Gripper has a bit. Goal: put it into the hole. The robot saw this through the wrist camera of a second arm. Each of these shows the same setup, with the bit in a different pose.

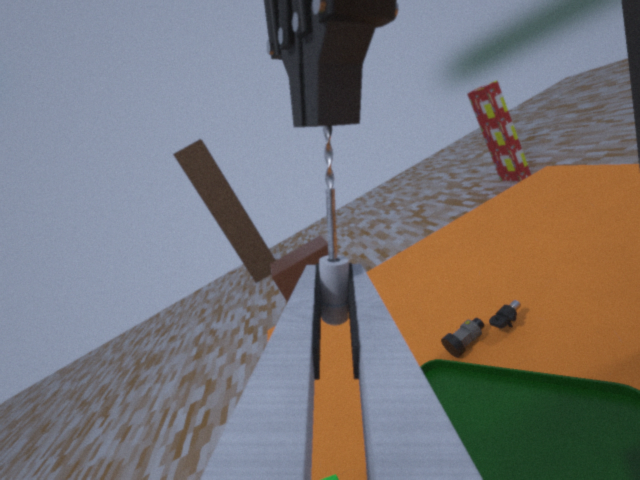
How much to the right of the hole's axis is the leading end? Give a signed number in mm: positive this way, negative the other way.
-0.3

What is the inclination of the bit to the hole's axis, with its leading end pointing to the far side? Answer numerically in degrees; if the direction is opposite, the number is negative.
-7
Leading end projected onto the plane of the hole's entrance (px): (333, 259)
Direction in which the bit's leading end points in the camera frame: [0.05, 0.98, 0.19]
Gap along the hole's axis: 0.3 mm

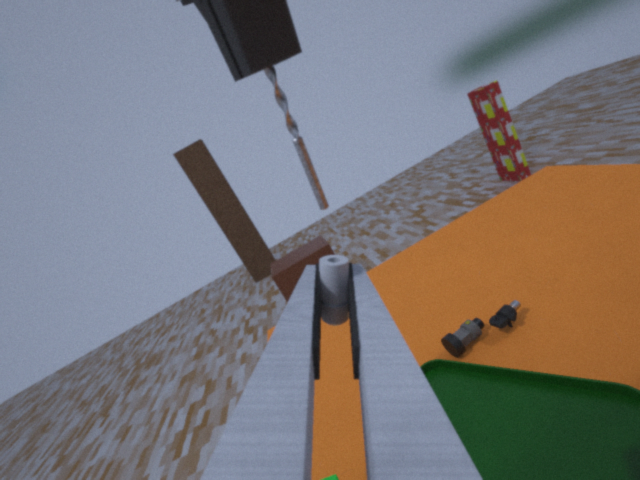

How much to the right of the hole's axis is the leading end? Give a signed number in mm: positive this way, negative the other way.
-2.7

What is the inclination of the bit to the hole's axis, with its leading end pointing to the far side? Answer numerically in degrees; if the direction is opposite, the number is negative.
12
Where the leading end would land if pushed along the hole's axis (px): (326, 260)
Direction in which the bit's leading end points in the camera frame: [0.35, 0.82, 0.46]
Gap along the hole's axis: 18.7 mm
